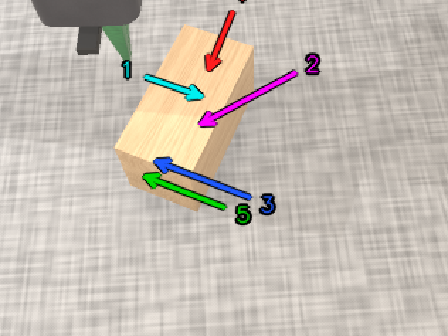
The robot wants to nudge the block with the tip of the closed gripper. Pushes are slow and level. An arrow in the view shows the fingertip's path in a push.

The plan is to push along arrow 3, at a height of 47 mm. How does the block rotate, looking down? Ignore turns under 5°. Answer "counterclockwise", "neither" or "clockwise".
clockwise
